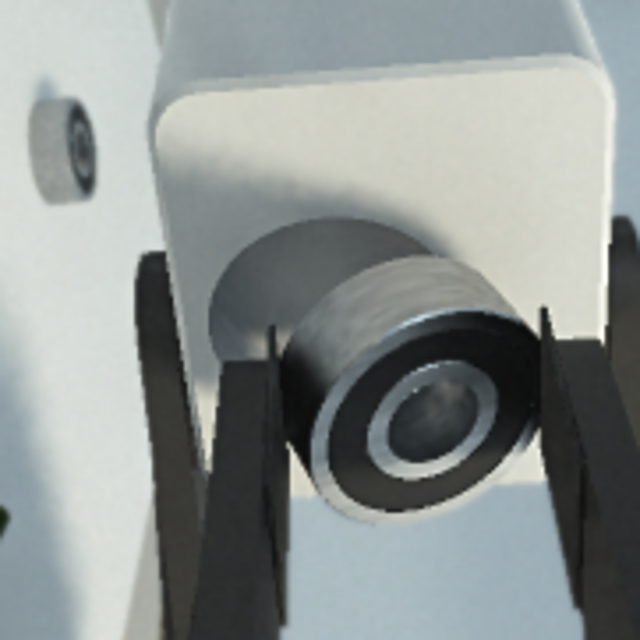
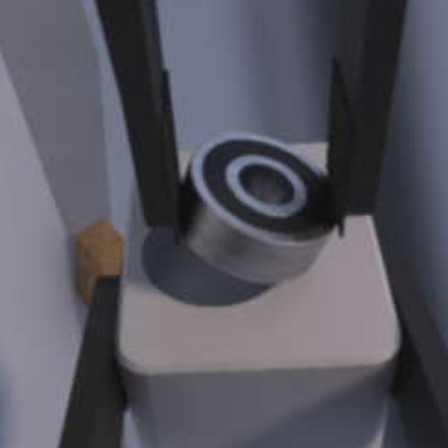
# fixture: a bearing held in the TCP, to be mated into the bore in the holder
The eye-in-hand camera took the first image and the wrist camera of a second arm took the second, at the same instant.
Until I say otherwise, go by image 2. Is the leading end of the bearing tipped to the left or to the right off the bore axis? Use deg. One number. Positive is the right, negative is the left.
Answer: -21

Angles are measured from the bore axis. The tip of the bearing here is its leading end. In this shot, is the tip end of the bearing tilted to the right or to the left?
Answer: It's tilted to the left.

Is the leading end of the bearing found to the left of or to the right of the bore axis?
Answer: right

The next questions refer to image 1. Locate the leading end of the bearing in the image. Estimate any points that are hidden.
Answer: [393, 366]

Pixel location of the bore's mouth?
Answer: [335, 324]

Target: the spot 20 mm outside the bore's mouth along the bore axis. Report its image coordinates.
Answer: [339, 444]

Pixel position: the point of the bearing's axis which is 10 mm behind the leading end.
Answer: [433, 422]

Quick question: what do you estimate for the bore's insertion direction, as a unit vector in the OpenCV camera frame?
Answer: [-0.01, -0.54, 0.84]

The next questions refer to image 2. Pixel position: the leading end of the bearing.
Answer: [247, 223]

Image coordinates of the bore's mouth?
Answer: [215, 248]

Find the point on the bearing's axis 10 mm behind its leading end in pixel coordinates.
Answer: [266, 184]

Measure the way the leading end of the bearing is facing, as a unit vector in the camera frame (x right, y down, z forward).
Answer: [-0.28, 0.69, 0.67]

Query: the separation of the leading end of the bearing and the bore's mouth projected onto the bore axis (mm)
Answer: 7.0 mm

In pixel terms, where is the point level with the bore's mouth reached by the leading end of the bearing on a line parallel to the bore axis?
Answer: [248, 250]

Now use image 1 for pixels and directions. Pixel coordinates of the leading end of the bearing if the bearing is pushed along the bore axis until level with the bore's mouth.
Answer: [390, 326]
